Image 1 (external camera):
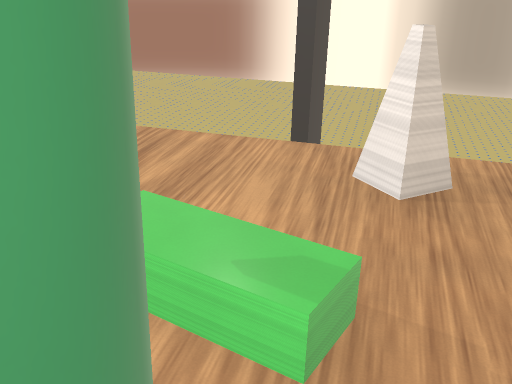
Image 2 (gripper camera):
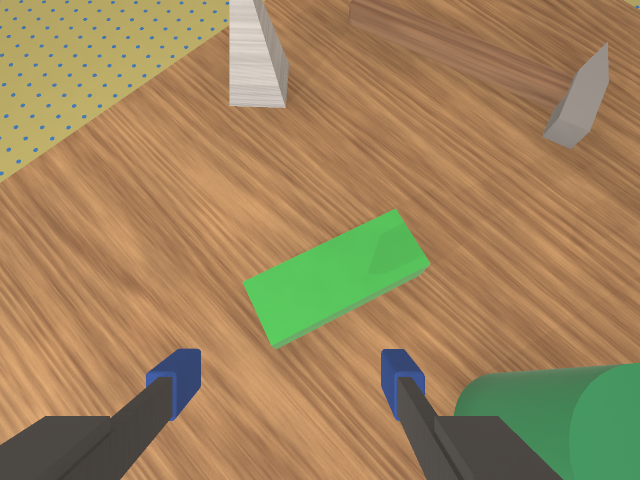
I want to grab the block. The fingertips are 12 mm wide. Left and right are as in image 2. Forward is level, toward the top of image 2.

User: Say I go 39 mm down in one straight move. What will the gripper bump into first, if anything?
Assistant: Nothing
